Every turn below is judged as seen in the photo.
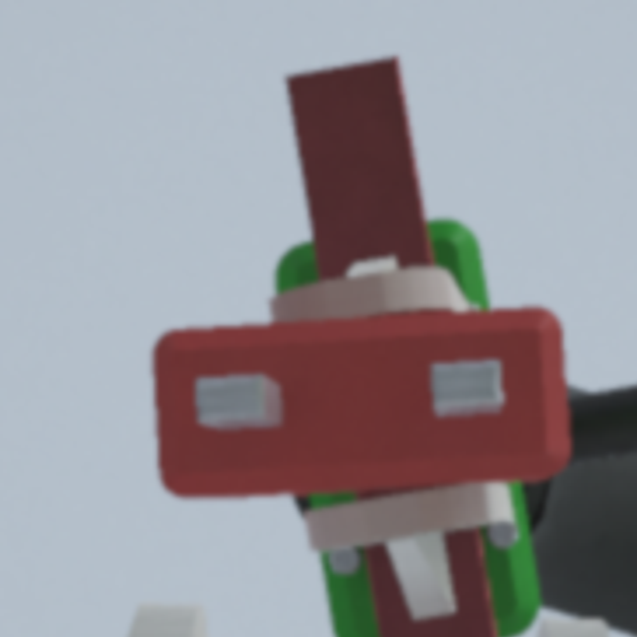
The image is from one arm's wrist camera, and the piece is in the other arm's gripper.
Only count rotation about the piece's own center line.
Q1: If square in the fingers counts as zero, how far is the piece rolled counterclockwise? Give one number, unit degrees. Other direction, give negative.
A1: -6
